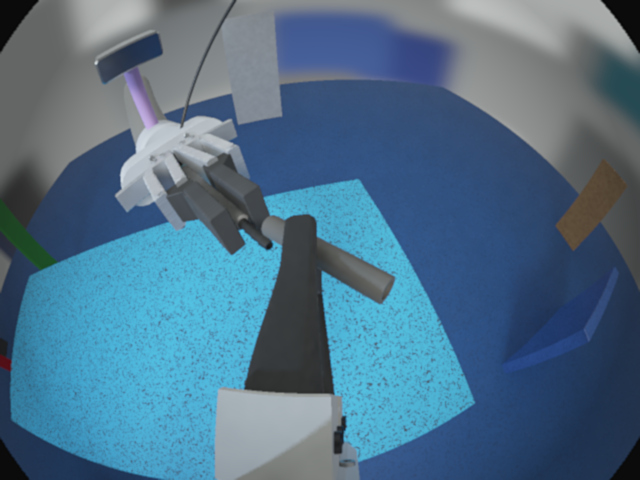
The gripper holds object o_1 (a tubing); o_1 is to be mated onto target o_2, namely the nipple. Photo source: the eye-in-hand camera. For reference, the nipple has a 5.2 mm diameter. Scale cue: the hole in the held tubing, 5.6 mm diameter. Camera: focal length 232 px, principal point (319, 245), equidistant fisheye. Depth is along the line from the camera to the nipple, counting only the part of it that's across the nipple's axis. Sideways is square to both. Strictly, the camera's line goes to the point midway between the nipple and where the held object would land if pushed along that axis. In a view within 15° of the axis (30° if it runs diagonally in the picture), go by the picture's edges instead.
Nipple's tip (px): (269, 246)
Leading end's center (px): (270, 225)
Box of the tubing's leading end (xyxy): [261, 214, 279, 236]
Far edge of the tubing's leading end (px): (276, 230)
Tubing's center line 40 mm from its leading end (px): (362, 276)
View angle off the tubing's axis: 44.8°

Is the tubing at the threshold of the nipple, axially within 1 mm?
Yes
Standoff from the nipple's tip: 1 mm
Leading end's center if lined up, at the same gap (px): (270, 246)

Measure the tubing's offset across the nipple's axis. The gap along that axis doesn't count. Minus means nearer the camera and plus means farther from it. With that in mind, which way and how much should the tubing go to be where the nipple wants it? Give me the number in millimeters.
+8 mm

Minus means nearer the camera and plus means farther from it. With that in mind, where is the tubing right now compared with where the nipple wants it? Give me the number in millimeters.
-8 mm

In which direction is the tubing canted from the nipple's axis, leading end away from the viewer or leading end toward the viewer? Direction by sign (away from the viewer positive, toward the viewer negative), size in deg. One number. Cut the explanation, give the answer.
3.1
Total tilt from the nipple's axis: 6.4°
